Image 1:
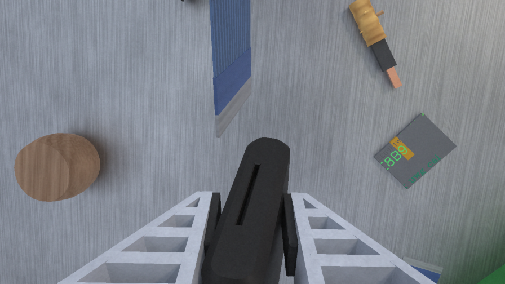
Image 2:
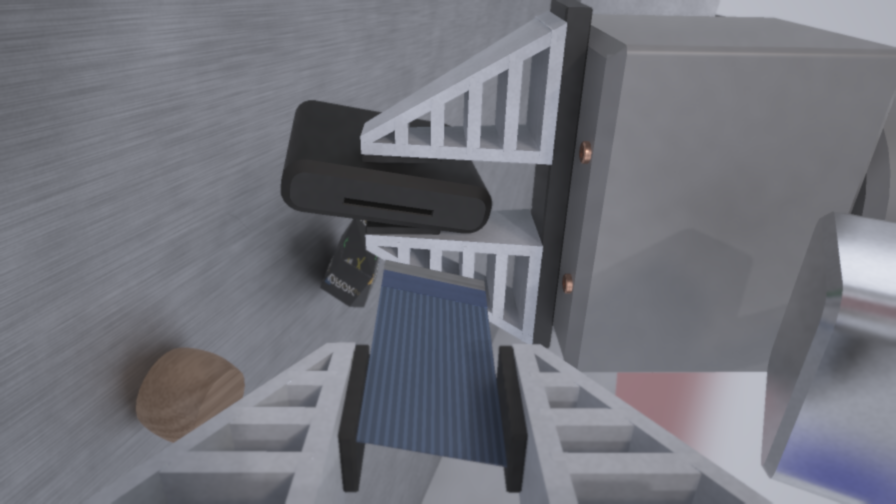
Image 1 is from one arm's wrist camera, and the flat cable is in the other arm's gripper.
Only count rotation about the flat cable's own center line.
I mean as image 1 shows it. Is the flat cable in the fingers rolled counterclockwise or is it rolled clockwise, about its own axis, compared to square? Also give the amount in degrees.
13 degrees clockwise
